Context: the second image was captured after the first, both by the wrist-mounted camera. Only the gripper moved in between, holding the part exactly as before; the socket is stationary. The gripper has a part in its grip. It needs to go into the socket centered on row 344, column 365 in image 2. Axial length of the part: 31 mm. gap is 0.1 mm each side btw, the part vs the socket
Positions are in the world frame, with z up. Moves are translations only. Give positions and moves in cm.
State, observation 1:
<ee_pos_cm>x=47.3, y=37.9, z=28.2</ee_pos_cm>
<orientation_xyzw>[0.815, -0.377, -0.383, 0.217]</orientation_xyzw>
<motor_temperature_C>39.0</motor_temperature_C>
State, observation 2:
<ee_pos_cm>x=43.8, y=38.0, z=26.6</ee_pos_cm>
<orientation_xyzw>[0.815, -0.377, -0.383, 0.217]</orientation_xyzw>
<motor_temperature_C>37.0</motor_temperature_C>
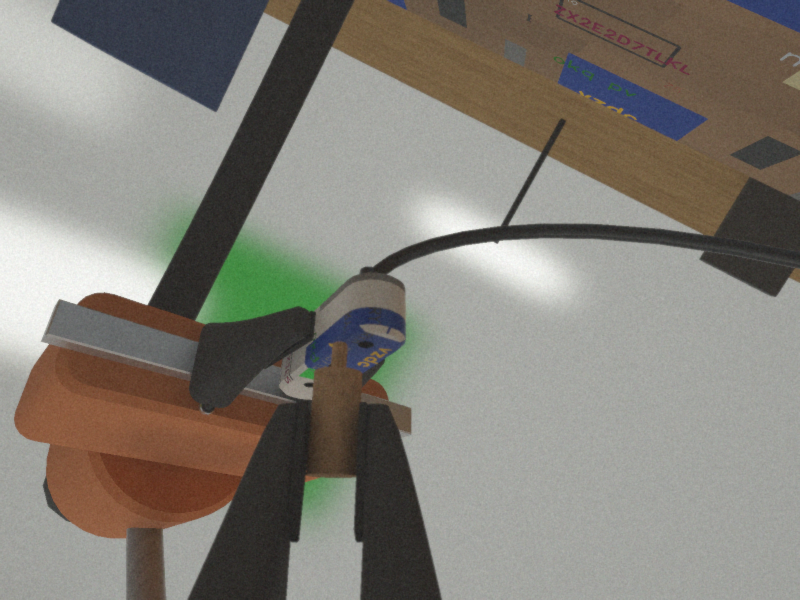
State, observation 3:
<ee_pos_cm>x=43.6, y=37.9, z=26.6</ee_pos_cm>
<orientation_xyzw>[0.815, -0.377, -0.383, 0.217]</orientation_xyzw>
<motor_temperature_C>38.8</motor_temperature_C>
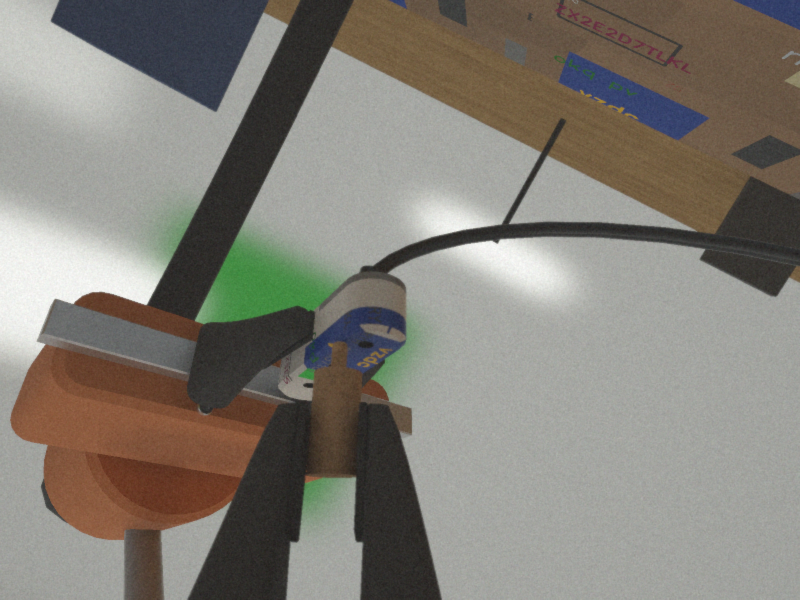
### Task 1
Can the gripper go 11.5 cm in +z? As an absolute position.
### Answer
x=43.6, y=37.9, z=38.1

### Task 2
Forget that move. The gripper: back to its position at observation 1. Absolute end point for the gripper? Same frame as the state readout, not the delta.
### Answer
x=47.3, y=37.9, z=28.2
